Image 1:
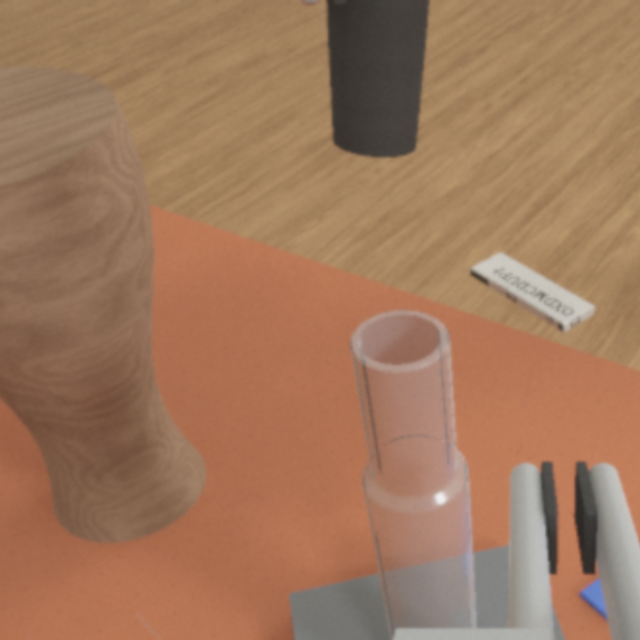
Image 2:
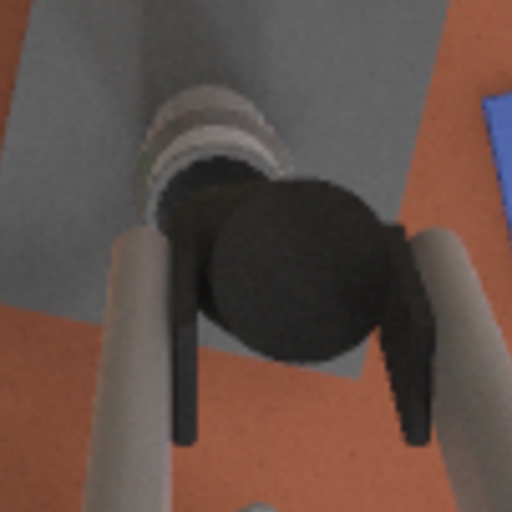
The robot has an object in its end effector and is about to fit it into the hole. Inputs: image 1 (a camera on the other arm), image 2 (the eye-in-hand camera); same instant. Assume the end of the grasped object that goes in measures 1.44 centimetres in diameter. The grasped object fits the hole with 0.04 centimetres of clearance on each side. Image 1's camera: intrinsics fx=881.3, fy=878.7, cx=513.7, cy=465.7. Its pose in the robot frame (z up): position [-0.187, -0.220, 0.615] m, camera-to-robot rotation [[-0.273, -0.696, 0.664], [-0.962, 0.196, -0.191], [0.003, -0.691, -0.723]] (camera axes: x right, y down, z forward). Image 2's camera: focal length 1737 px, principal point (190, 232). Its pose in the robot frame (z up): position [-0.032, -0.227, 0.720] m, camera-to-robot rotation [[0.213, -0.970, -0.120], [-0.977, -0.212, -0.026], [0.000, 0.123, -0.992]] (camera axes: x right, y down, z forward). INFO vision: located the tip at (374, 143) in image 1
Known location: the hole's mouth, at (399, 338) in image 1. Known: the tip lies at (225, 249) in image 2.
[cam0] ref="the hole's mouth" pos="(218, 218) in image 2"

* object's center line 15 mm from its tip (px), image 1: (377, 40)
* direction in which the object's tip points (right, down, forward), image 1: [-0.12, 0.79, 0.61]
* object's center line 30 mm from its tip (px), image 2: (295, 269)
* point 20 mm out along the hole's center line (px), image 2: (221, 239)
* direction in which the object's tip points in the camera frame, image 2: [-0.17, -0.04, 0.98]
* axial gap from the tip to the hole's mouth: 38 mm
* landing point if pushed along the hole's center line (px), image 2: (219, 208)
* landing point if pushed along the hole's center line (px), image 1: (397, 335)

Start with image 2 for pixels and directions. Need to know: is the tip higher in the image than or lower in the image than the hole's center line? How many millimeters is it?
higher, 1 mm

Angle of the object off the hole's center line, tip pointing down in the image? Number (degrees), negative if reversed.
4

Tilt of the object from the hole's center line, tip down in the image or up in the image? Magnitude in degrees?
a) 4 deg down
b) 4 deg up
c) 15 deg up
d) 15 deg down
a

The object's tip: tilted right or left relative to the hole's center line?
left

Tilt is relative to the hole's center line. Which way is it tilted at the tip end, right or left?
left
